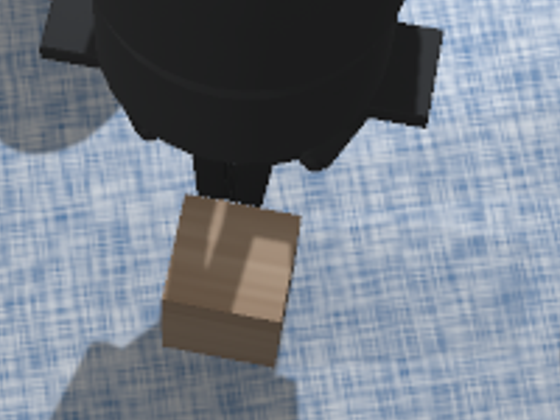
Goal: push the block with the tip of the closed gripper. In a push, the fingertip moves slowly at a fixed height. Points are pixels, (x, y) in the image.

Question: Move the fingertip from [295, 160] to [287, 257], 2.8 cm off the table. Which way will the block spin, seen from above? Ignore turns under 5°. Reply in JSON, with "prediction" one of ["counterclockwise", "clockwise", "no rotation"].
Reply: {"prediction": "clockwise"}
